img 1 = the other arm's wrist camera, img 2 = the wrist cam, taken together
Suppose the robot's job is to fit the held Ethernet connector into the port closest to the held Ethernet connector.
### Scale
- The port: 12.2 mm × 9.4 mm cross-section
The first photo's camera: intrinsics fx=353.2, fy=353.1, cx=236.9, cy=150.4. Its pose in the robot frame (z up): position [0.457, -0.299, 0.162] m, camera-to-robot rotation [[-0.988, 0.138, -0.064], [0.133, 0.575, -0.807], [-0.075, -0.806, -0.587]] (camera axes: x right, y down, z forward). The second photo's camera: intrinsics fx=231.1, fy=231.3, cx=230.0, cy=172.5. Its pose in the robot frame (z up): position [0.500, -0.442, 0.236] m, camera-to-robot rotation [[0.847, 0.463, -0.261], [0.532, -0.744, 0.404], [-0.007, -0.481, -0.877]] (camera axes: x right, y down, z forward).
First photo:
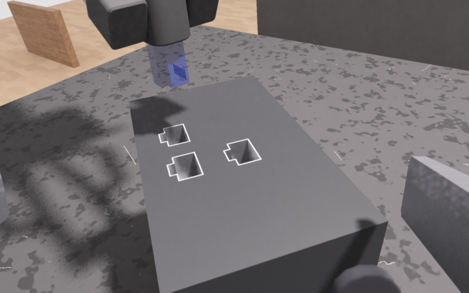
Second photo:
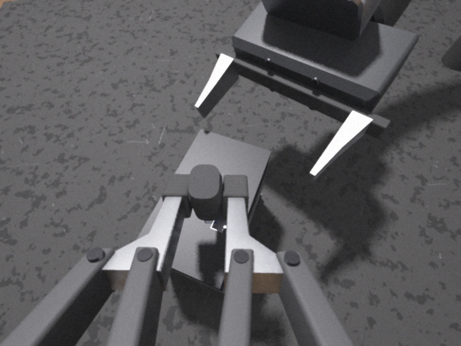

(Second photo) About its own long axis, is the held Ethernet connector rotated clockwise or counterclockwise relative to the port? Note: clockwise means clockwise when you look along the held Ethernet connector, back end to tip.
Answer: Counterclockwise

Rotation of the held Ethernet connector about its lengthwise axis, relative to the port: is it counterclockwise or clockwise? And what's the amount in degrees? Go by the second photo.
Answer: Counterclockwise, 21°

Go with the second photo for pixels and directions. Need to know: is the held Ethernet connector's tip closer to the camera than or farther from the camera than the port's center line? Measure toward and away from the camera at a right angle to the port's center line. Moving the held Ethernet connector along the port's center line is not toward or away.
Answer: Closer

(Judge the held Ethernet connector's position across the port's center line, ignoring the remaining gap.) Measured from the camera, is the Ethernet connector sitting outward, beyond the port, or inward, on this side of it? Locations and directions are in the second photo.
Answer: Inward
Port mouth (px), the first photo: [176, 134]
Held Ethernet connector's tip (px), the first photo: [172, 80]
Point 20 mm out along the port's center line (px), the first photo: [165, 84]
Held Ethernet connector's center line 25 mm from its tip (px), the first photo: [157, 3]
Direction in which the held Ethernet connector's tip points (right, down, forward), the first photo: [0.07, 0.81, 0.59]
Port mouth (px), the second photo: [220, 220]
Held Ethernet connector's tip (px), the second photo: [211, 213]
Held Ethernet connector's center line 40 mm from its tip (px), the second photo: [204, 181]
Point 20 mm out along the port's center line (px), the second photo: [218, 210]
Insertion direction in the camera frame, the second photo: [0.01, 0.48, 0.88]
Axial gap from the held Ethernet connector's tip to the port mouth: 19.4 mm
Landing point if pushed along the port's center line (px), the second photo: [214, 223]
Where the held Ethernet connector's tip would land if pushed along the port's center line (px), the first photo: [181, 128]

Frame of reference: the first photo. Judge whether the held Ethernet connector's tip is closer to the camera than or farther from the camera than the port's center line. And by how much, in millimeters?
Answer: Farther, 3.3 mm

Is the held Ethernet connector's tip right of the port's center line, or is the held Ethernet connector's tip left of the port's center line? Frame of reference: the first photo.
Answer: Right
